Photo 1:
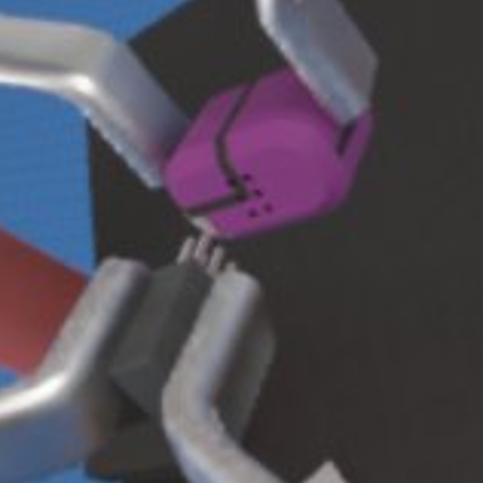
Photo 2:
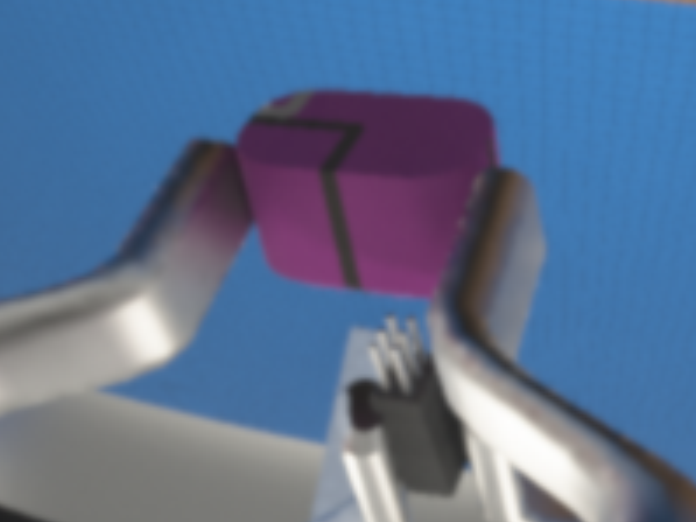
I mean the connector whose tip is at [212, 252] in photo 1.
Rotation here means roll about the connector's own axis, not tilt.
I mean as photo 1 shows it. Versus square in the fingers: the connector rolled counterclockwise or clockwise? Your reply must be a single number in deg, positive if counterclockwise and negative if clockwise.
26.4

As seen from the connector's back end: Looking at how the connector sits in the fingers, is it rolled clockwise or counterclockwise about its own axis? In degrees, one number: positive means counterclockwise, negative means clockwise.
26.4

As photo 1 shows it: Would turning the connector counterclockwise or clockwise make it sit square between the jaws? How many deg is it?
clockwise, 26.4 deg

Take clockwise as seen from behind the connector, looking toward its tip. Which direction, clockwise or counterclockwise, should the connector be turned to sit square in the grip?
clockwise
